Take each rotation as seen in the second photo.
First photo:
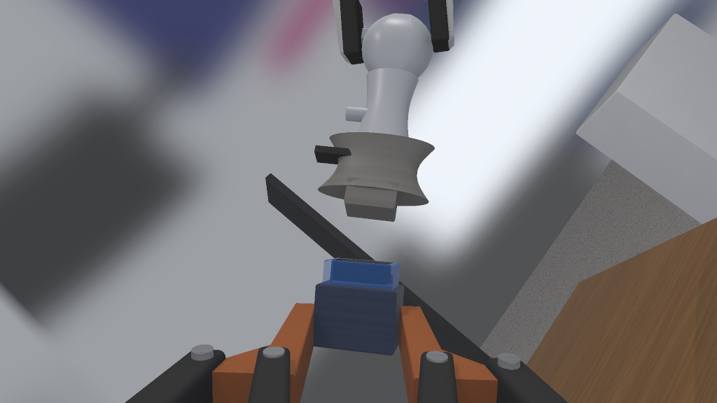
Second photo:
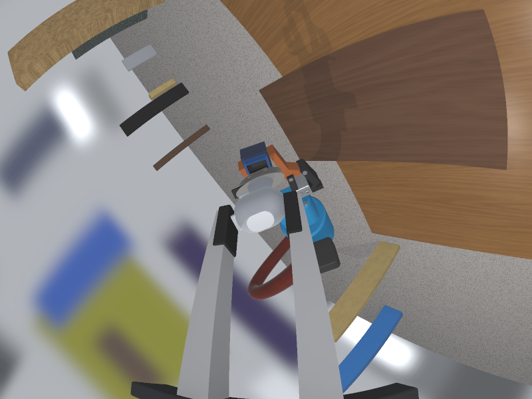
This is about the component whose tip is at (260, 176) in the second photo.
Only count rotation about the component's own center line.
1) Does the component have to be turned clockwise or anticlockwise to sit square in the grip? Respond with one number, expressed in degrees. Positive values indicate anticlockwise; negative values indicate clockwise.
-9
